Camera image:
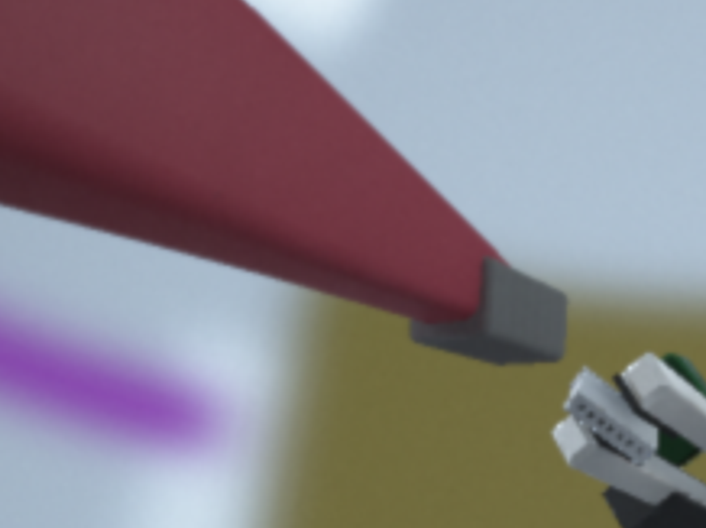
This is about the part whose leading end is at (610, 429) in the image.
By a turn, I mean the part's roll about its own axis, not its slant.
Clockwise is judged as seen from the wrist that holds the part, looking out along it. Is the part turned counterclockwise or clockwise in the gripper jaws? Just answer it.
Clockwise
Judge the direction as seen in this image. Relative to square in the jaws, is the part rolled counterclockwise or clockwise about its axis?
Counterclockwise
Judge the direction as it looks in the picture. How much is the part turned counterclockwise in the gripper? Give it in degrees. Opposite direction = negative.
13
